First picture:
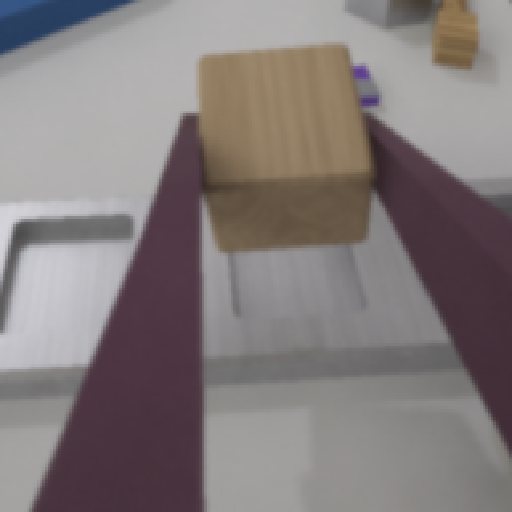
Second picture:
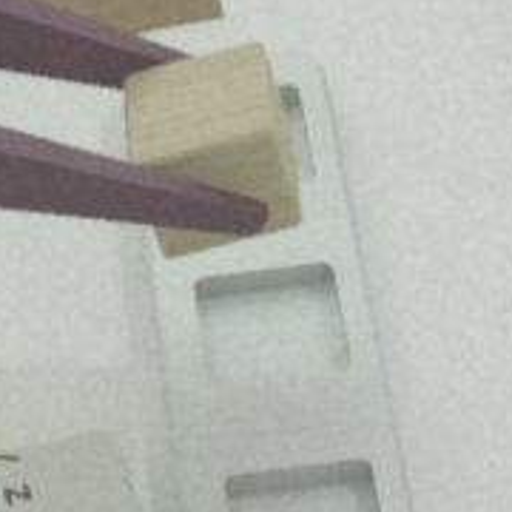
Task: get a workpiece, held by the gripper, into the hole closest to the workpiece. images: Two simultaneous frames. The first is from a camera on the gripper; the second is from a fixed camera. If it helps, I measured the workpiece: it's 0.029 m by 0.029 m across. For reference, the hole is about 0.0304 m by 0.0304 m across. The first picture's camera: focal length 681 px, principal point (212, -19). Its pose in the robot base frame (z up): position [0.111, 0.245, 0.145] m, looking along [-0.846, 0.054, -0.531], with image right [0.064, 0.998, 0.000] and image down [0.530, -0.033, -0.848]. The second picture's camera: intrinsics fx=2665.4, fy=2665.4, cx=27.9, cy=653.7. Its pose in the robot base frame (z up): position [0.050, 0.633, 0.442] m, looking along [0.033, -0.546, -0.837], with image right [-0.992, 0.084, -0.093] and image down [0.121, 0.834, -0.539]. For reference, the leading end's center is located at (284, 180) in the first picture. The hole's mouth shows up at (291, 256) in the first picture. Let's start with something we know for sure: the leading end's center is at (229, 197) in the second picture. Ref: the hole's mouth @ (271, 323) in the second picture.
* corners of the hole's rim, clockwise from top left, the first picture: (223, 208), (339, 202), (369, 312), (234, 320)
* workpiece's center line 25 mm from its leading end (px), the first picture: (279, 111)
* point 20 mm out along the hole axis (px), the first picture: (296, 200)
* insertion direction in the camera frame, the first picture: [0.00, 0.85, 0.53]
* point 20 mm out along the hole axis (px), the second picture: (270, 261)
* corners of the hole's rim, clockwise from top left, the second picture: (192, 278), (332, 260), (353, 370), (209, 388)
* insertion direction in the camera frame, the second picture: [0.09, 0.54, 0.84]
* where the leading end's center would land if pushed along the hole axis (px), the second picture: (234, 310)
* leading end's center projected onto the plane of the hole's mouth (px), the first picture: (275, 285)

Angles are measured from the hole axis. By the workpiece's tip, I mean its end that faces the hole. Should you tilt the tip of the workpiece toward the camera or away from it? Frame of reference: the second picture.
away

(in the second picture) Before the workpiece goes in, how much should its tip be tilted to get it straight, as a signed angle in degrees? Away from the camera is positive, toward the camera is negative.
+5.8°

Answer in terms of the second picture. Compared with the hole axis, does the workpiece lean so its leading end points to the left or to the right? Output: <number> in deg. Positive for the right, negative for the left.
13.3

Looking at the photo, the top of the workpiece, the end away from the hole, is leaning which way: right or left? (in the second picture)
left

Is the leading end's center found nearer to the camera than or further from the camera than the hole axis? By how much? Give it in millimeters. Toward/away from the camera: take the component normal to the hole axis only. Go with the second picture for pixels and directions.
further, 4 mm

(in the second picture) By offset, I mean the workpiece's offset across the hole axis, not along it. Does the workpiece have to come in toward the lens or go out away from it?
in

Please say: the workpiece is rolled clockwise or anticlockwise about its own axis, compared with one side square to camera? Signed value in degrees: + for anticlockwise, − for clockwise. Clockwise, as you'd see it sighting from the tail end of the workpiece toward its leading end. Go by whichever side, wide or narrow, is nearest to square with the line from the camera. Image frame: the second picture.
-9.5

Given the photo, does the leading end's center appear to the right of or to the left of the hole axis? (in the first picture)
left

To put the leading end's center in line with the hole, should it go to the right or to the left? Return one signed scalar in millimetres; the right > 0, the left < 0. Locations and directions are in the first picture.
3
